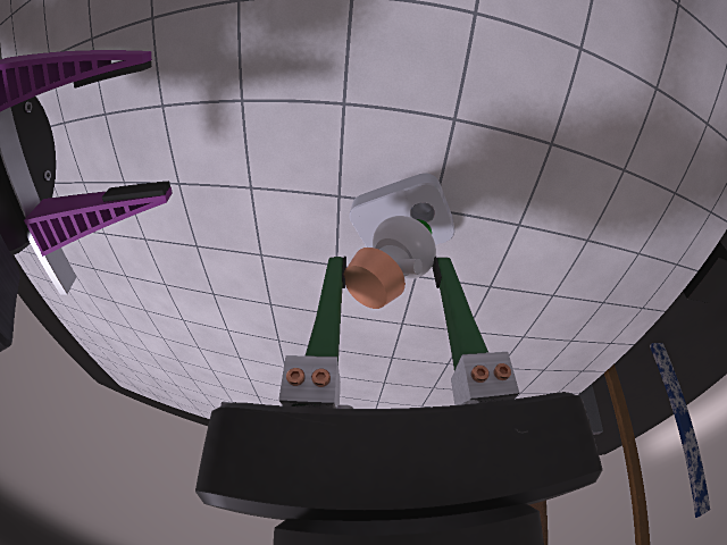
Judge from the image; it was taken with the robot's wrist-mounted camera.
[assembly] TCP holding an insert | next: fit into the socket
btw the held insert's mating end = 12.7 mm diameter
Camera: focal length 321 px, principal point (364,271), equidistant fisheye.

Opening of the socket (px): (422,213)
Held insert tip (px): (421,229)
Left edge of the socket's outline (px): (410,213)
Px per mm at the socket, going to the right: 1.8
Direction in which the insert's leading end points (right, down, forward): [0.57, -0.55, 0.61]
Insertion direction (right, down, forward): [0.11, -0.69, 0.72]
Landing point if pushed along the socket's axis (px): (420,211)

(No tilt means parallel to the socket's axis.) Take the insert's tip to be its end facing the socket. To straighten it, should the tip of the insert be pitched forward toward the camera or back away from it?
The tip should be pitched forward toward the camera.

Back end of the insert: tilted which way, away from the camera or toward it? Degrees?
Toward the camera, 6°

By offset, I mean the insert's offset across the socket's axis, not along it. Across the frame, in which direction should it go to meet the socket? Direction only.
right

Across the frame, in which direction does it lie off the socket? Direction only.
left

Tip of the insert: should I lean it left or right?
Left.

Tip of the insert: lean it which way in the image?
Left
